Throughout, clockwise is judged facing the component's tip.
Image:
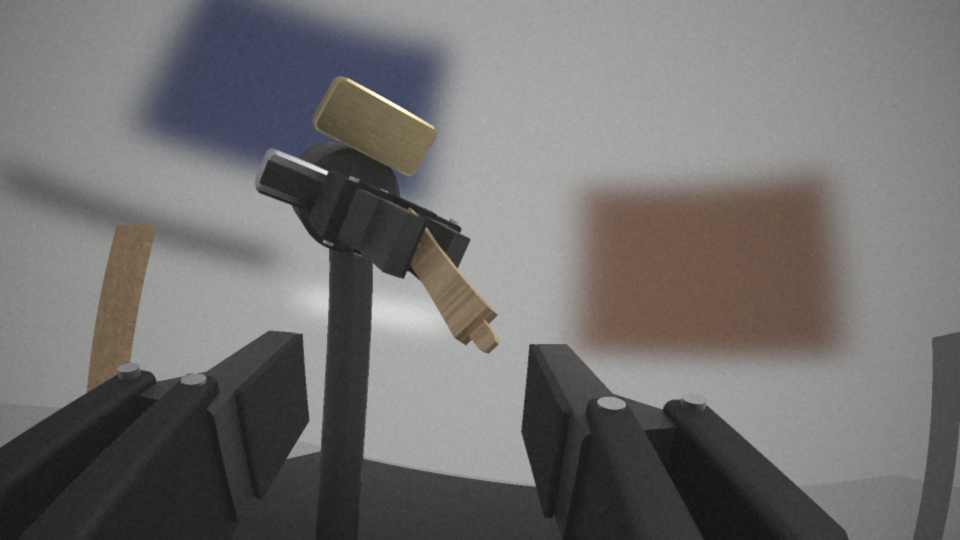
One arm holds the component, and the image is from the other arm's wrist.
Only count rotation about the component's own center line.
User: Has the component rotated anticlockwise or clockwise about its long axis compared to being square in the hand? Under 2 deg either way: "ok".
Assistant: Clockwise
